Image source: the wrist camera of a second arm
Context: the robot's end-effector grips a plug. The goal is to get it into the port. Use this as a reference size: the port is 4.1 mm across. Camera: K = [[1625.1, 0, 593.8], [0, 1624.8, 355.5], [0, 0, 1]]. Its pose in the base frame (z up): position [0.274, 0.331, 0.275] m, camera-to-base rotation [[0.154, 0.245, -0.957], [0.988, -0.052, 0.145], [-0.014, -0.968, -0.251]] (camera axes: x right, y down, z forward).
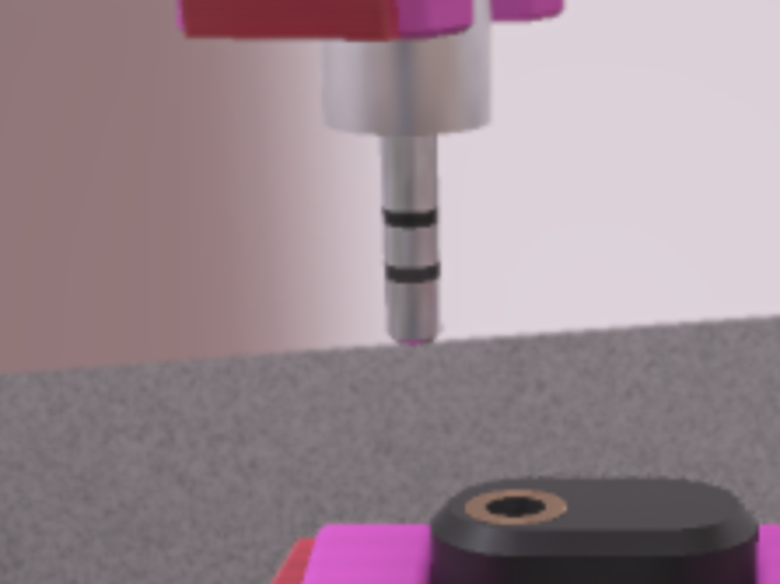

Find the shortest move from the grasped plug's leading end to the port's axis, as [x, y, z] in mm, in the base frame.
[-1.0, 6.4, -0.1]
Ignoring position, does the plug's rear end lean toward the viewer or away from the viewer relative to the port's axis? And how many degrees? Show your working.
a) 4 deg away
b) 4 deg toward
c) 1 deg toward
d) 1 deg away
Tip at (414, 339)
10 mm back along its center line: (409, 185)
If it were straight, that would be at (410, 183)
The difference has a component of 1.6 px toward the viewer
At about 2.38 px/mm, that's 1.6 / 2.38 = 0.7 mm
Its rear end leans asin(0.7 / 10) = 4° that way, so its tip points away from the viewer
=> b
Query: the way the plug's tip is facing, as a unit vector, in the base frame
[-0.06, -0.01, -1.00]
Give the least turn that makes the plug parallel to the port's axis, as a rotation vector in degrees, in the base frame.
[0, -4, 0]
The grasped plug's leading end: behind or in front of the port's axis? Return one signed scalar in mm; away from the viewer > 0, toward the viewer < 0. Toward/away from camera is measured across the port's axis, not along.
-1.5
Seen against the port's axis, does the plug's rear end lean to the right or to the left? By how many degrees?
0 deg
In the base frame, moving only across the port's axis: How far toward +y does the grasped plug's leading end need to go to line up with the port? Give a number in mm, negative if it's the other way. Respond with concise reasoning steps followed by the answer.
Move to the right ≈ 6.3 mm, along [0.07, 1.00, -0.01]
Move away from the viewer ≈ 1.5 mm, along [-1.00, 0.07, 0.00]
y: 6.3 × 1.0 + 1.5 × 0.07 = 6.4 mm
=> 6.4
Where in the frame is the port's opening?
(515, 507)
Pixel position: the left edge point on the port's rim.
(484, 508)
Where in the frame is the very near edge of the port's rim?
(516, 517)
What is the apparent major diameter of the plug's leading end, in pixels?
39 px
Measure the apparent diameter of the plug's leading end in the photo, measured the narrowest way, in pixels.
11 px
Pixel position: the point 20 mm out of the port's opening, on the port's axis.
(511, 210)
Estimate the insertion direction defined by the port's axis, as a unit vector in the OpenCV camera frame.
[0.00, 0.97, 0.25]
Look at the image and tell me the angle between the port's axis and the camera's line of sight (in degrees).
70 deg
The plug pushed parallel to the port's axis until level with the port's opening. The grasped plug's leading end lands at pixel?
(419, 517)
